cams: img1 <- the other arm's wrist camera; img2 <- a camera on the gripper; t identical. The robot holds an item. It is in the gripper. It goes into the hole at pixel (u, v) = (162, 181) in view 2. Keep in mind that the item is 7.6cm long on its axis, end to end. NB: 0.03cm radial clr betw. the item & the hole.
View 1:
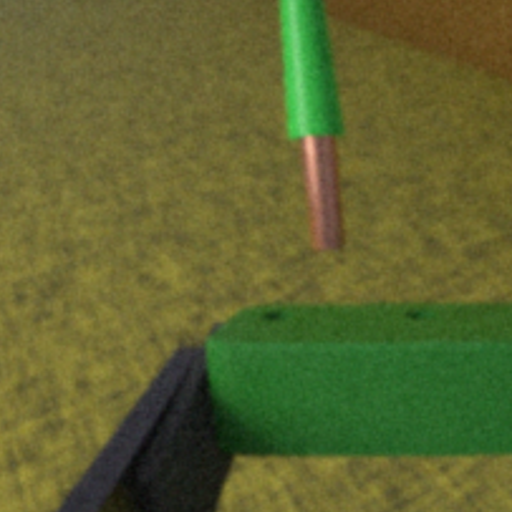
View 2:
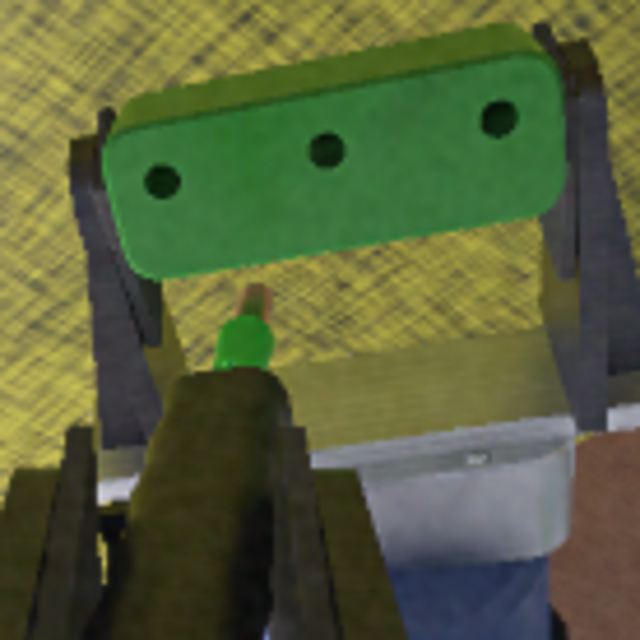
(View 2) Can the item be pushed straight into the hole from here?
Not yet. Tilt the item's tail end 5° right, pivoting on its tip. Move the item 14.2 mm left and 9.2 mm toward the camera. Then guide it straight in.
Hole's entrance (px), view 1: [277, 315]
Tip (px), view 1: [329, 248]
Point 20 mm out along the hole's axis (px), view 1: [267, 182]
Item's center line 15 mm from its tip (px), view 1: [315, 125]
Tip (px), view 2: [256, 297]
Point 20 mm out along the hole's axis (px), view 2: [148, 238]
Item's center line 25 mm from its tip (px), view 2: [236, 385]
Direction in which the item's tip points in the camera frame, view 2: [0.14, -0.47, 0.87]
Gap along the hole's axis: 12.5 mm
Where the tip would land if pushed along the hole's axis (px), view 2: [257, 258]
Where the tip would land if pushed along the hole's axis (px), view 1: [333, 341]

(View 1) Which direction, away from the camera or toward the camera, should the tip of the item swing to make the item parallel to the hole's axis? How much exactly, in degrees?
4° away
